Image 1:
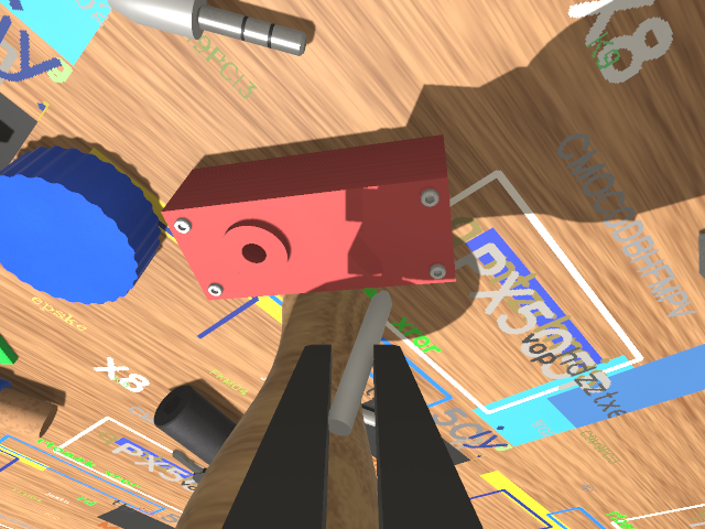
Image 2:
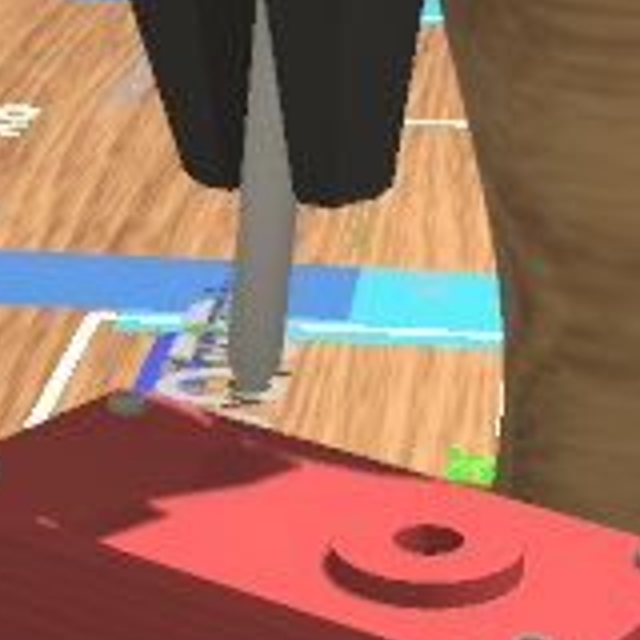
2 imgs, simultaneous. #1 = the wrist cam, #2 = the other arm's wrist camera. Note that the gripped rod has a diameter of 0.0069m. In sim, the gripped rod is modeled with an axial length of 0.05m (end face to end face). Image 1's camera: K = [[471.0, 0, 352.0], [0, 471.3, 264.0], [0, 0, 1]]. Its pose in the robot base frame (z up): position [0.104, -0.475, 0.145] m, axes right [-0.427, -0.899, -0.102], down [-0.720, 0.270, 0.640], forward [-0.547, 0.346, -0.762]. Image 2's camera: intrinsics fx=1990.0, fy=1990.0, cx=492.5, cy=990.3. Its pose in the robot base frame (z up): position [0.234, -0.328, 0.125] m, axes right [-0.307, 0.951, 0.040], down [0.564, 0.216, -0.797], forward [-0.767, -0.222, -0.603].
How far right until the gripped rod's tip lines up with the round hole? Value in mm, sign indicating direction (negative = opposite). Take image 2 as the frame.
20.7
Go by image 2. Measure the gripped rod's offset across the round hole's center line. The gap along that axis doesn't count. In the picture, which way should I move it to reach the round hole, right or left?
right
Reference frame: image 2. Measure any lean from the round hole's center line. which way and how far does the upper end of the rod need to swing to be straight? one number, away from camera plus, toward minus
+8°
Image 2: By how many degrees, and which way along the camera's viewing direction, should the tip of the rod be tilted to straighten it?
8° toward the camera
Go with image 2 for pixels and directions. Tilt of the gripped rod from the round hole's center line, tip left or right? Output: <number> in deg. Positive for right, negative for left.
-7
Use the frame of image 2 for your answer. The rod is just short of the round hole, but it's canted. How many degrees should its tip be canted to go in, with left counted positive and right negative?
-7°
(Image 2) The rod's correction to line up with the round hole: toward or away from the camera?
Toward
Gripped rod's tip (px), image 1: [384, 293]
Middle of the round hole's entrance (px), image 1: [254, 253]
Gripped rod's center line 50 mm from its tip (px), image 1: [338, 427]
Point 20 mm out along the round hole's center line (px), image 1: [235, 296]
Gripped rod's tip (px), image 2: [251, 388]
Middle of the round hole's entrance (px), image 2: [428, 539]
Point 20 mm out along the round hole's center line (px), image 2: [432, 362]
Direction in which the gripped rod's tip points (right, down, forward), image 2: [-0.17, 0.70, 0.69]
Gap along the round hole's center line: 2.4 mm
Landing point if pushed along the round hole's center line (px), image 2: [251, 407]
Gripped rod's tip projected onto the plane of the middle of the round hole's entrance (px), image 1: [385, 288]
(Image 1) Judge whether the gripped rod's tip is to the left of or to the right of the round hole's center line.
Right
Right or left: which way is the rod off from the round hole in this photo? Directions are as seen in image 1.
It's off to the right.
